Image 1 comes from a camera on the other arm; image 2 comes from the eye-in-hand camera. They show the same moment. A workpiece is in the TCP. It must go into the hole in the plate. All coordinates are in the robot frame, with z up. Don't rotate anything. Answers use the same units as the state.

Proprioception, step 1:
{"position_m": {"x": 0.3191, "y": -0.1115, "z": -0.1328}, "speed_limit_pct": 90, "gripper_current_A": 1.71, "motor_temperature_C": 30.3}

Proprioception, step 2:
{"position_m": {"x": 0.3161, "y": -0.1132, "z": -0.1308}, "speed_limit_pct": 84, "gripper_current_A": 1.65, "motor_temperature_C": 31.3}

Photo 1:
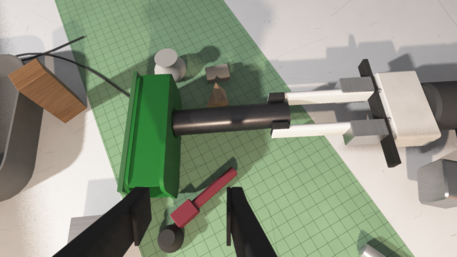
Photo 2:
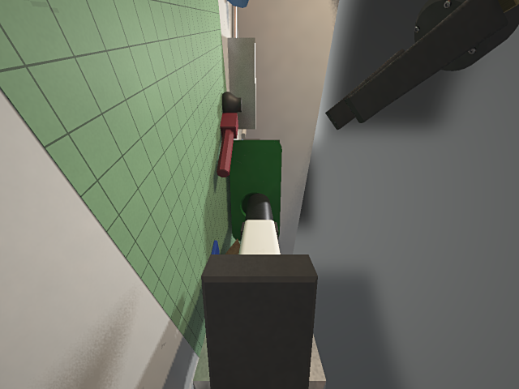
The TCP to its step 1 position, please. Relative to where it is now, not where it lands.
{"x": 0.0030, "y": 0.0017, "z": -0.0020}
